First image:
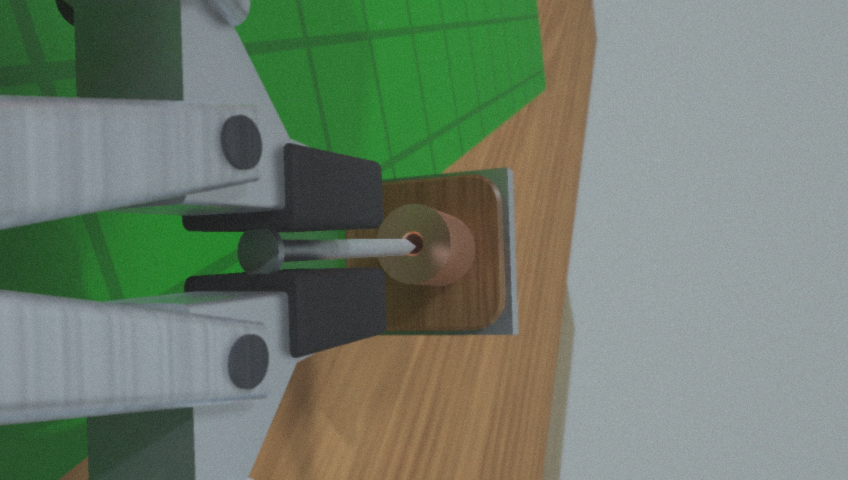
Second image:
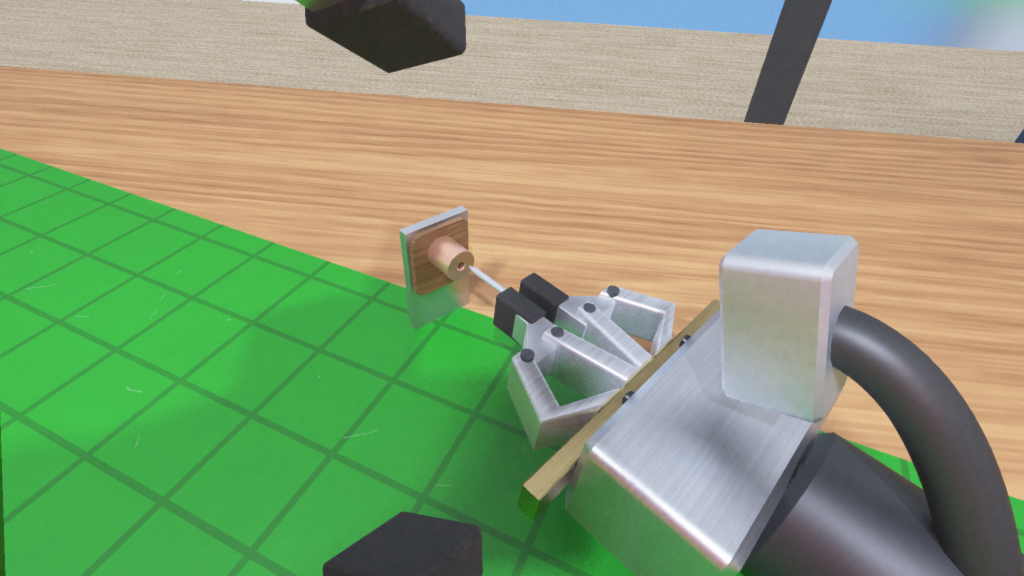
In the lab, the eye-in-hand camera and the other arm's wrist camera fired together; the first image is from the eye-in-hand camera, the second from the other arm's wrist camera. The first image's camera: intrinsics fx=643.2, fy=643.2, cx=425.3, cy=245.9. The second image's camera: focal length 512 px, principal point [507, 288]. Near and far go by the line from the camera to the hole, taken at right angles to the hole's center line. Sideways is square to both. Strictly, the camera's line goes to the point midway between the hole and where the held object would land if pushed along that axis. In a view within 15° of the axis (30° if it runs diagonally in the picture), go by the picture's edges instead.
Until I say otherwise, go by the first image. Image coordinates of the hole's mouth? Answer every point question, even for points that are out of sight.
[412, 243]
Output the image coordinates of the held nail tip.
[414, 246]
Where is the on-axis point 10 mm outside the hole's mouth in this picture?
[388, 238]
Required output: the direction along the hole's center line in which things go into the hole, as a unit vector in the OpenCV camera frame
[0.35, 0.08, 0.93]
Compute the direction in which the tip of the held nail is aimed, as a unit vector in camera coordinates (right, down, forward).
[0.42, -0.01, 0.91]
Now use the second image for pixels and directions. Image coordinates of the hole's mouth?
[461, 266]
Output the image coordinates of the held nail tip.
[469, 266]
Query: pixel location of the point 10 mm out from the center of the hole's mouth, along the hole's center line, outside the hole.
[476, 278]
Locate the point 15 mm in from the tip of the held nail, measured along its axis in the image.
[495, 285]
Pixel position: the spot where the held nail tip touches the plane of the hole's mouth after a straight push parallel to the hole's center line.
[462, 261]
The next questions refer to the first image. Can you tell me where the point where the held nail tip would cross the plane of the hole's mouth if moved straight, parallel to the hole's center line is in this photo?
[423, 248]
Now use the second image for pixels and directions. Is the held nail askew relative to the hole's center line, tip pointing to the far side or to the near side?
Near side
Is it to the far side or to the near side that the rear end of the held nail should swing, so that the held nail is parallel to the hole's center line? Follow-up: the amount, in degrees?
Near side, 6.6 degrees
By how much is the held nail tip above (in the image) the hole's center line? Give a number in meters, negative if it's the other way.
0.0020
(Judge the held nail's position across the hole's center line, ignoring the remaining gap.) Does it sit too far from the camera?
No.
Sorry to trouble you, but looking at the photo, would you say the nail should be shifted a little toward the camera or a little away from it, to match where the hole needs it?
away
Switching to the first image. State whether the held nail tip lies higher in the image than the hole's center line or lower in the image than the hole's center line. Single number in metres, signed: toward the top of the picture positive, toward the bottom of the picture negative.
-0.0004
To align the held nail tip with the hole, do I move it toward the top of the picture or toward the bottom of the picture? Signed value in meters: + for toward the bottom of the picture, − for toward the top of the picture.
-0.0004
